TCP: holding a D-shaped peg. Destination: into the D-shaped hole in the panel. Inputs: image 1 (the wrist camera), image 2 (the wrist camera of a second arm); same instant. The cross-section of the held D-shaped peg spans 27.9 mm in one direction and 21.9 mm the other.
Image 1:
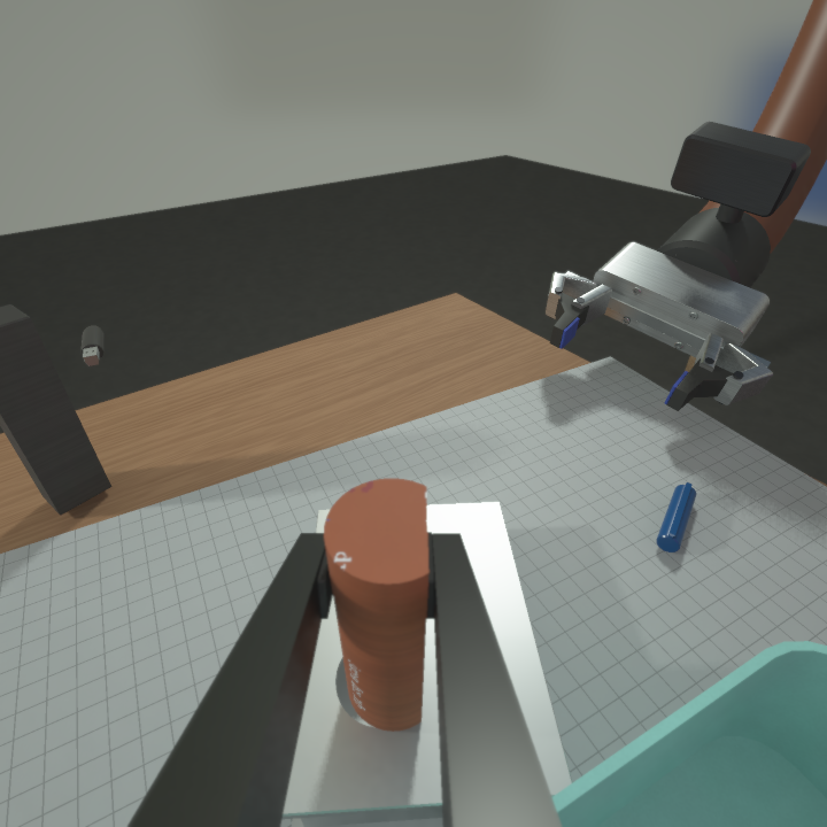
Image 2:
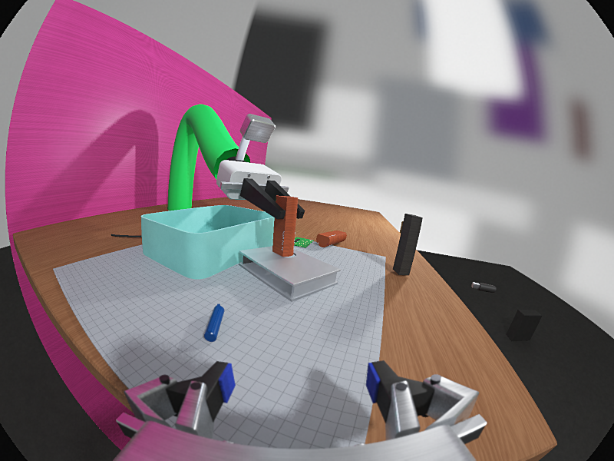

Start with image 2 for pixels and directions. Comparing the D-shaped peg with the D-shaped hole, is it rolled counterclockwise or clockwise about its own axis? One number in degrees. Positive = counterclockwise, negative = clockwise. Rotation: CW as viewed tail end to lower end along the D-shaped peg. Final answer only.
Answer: -3
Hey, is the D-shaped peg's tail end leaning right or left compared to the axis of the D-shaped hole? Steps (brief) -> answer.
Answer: Lower end at (282, 253)
50 mm back along its center line: (285, 214)
If it were straight, that would be at (286, 214)
The difference has a component of 1.5 px left
At about 0.82 px/mm, that's 1.5 / 0.82 = 1.8 mm
Its tail end leans asin(1.8 / 50) = 2° that way, so its lower end points right
Final answer: left
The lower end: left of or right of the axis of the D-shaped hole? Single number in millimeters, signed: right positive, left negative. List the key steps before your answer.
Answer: Lower end at (282, 253), D-shaped hole at (285, 253)
Gap along the axis ≈ 0.8 mm
Pushed straight in, it lands at (282, 253)
Its miss has a component of 2.8 px left
Scale that way ≈ 0.78 px/mm
Offset = 2.8 / 0.78 = 3.6 mm
Final answer: -3.6
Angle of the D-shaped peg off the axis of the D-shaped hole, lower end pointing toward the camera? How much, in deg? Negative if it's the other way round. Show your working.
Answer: If it were straight, the D-shaped peg would be seen about 71° from end-on
It's seen about 73° from end-on
Its tail end leans 73 - 71 = 2° away from the camera, so its lower end points toward the camera
Final answer: 2
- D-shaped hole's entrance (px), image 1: (383, 676)
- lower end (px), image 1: (394, 679)
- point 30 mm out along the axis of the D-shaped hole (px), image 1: (379, 620)
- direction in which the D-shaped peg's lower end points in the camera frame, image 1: [-0.01, 0.78, 0.63]
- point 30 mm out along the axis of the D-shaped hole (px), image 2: (287, 231)
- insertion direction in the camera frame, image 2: [-0.13, 0.97, 0.21]
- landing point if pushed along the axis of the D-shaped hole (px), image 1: (394, 681)
